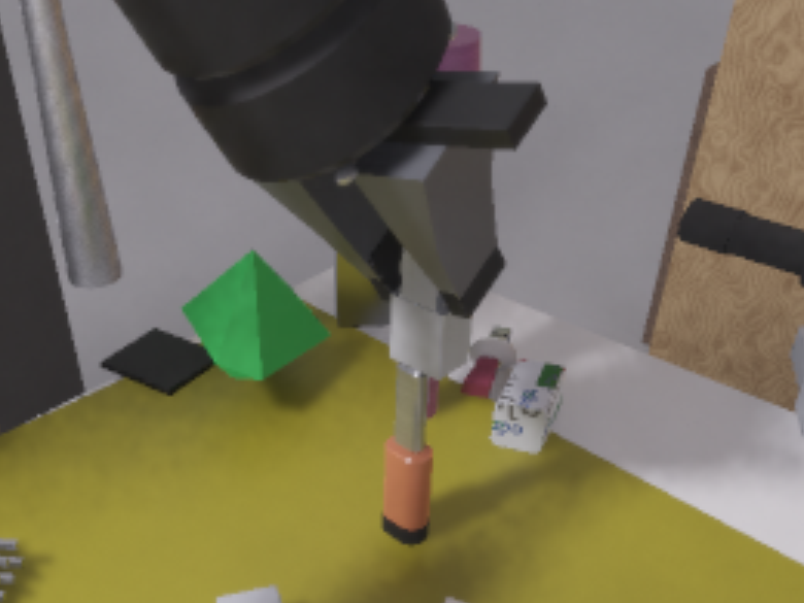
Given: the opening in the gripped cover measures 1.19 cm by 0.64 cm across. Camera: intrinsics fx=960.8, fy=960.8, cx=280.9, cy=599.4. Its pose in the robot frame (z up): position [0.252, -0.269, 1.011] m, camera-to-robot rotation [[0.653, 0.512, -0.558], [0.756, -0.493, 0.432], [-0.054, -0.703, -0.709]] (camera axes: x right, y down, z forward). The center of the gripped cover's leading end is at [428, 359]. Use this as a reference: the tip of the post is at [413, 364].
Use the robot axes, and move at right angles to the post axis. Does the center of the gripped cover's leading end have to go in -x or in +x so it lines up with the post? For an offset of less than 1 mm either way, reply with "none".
-x
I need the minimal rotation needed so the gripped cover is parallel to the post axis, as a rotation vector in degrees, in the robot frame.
[0, 0, 0]
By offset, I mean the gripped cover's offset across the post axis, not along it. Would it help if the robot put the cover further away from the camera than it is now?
Yes
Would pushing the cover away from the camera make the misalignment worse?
No
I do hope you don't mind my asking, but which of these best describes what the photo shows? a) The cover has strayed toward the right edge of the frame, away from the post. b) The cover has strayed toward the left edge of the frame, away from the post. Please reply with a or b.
a
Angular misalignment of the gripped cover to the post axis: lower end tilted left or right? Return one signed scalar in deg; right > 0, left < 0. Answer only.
0
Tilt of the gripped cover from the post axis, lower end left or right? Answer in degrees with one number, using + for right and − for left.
0
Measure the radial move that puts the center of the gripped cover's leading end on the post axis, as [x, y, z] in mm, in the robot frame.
[-5.5, -0.3, 0.0]
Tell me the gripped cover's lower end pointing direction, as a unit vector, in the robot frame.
[0.00, 0.00, -1.00]
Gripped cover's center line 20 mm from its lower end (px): [432, 295]
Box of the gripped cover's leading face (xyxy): [388, 339, 469, 381]
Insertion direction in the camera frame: [0.05, 0.70, 0.71]
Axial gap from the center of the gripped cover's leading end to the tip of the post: 4 mm
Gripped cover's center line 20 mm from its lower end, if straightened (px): [432, 295]
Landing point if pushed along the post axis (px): [427, 371]
